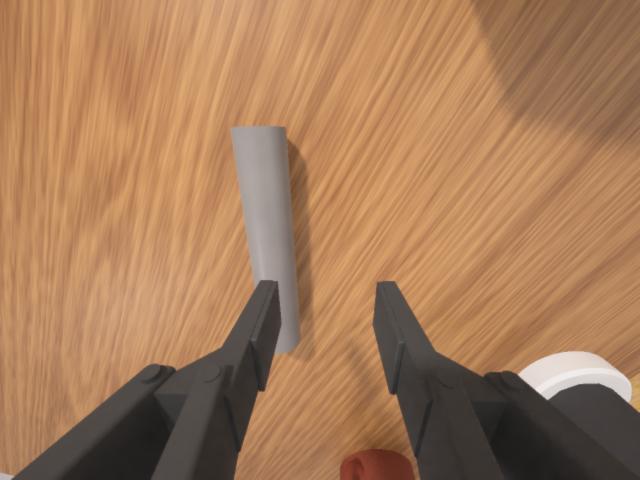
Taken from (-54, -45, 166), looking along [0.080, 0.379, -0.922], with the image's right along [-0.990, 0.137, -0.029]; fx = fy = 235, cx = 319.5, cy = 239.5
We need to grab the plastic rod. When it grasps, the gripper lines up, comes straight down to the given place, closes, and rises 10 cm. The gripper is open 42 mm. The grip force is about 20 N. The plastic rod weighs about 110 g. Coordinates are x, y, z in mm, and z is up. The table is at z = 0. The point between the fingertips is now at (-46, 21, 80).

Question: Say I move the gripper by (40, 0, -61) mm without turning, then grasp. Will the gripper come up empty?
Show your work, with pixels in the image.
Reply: Open fingertips: (240, 253) and (299, 253)
Their height above the table: 19 mm
Way in: clear.
The fingers overlap it by 13 mm from their tips.
Width at the pads: 30 mm
Once gripped, the pads press on it about 15° from head-on.
Weight: about 110 g
Center of mass: (272, 252), 1 mm horizontally from the middle of where it's gripped
The pads can hold that.
Answer: No.
